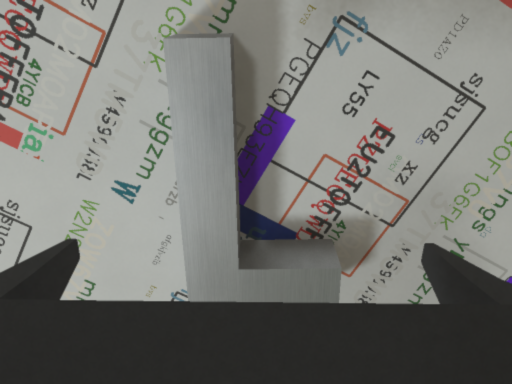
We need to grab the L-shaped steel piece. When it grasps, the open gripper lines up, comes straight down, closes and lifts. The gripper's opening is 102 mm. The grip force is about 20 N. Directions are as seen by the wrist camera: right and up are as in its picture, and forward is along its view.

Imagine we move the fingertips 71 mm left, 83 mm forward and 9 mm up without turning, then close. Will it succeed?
No.

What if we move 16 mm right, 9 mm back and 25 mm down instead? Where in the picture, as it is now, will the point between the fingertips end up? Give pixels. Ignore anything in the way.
[309, 344]

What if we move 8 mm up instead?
[251, 224]

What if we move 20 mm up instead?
[251, 182]

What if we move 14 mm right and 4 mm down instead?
[297, 263]
